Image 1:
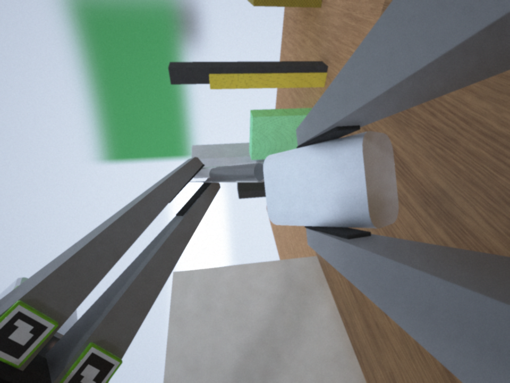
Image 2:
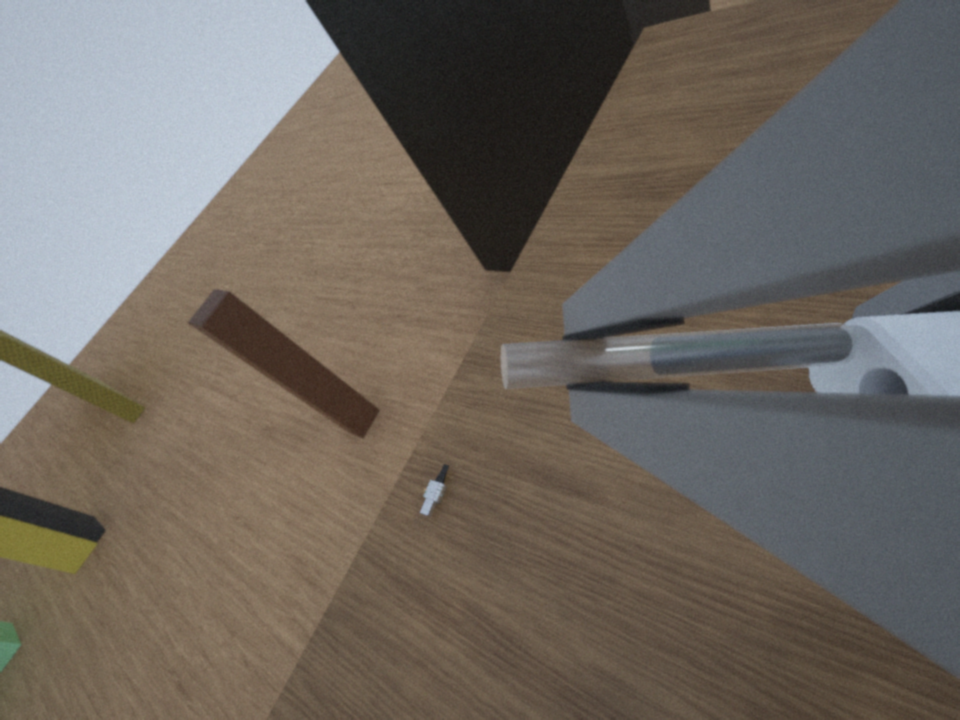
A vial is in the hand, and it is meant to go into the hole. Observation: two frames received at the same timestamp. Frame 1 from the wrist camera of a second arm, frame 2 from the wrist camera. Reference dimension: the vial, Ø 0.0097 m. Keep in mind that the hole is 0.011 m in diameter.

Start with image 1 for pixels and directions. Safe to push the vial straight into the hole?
Not yet. Swing the vial's tail end 4.7° toward the bottom of the picture and 5.6° toward the viewer, pivoting on its leading end. Move the vial 11.4 mm toward the bottom of the picture and 3.9 mm away from the viewer. Then push it straight in.
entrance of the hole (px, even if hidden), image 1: (278, 195)
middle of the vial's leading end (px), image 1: (261, 171)
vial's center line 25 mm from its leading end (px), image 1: (232, 173)
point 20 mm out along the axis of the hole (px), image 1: (249, 197)
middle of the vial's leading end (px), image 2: (842, 343)
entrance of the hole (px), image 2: (880, 392)
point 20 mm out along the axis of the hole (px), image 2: (805, 400)
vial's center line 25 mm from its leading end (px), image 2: (738, 350)
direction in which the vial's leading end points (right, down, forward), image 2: [0.99, -0.07, 0.09]
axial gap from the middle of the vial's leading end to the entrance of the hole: 4.8 mm
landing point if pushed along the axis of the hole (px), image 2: (859, 342)
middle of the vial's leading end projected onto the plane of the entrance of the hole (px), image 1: (269, 170)
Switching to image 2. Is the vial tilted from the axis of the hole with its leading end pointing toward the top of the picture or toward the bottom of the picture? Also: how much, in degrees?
0.8° down
